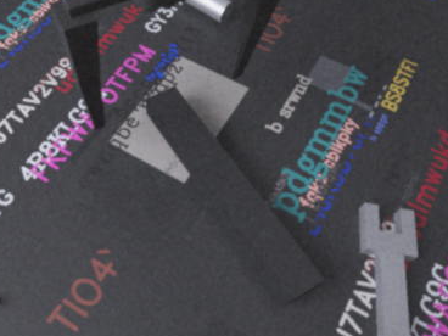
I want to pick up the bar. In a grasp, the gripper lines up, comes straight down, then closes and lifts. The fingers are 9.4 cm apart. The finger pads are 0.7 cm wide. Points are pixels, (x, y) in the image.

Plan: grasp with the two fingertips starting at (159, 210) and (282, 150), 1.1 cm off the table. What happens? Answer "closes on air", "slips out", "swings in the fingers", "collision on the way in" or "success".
success
